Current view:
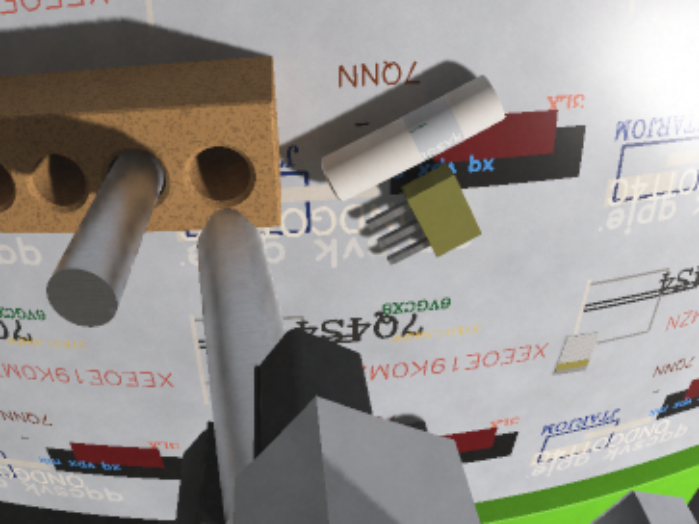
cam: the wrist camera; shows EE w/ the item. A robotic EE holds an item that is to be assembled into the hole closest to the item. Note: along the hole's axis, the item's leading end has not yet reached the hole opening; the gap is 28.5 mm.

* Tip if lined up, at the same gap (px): (211, 217)

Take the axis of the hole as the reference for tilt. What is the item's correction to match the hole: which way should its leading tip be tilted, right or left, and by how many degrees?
Right, 9 degrees

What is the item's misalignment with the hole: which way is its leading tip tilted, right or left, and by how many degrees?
Left, 9 degrees
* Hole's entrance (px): (219, 176)
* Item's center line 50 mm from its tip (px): (245, 333)
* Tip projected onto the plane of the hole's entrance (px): (232, 183)
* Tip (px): (226, 224)
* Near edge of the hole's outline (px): (223, 149)
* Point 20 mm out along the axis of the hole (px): (214, 204)
